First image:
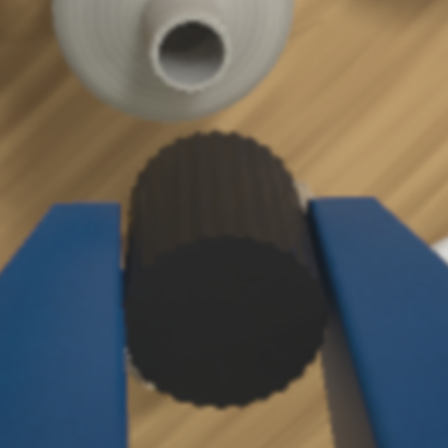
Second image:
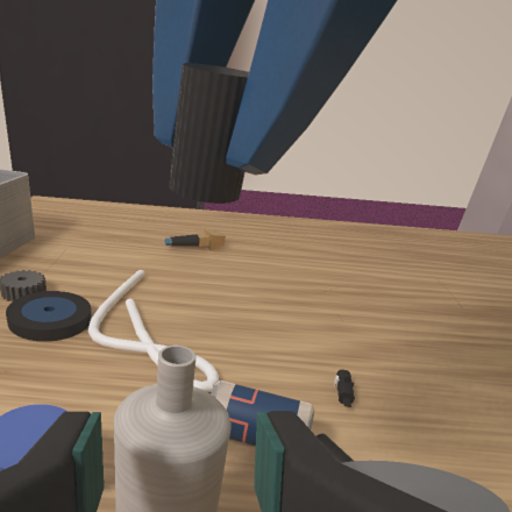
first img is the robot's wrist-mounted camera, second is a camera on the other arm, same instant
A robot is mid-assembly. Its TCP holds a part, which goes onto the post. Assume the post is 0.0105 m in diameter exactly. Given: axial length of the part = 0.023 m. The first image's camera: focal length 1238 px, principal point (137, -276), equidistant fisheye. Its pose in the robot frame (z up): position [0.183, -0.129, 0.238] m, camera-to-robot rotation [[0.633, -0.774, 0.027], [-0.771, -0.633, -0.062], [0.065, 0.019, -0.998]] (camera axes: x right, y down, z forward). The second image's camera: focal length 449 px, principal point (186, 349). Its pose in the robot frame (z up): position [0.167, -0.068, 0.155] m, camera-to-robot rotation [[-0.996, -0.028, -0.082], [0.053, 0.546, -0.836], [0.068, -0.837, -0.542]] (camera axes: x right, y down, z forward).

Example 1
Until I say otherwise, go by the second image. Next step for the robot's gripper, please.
Swing the part's rear end 4 deg to the left and 3 deg away from the viewer, pivoting on its leading end. Shift the part 3.5 mm to the left. Then push it straight on.
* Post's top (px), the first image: (191, 53)
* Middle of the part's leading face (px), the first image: (214, 208)
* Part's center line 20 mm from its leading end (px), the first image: (222, 308)
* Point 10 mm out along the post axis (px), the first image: (200, 76)
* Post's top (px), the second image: (177, 355)
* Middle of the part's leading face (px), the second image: (204, 190)
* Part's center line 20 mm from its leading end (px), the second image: (220, 87)
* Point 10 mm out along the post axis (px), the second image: (179, 323)
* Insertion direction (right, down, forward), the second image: [-0.07, 0.84, 0.54]
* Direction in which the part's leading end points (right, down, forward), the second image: [-0.13, 0.80, 0.59]
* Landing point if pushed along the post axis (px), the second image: (190, 356)
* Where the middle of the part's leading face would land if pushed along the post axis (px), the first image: (171, 71)
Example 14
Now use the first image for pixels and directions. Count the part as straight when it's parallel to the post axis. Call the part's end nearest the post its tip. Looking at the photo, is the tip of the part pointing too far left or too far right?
It's pointing too far right.
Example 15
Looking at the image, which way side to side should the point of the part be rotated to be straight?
Left
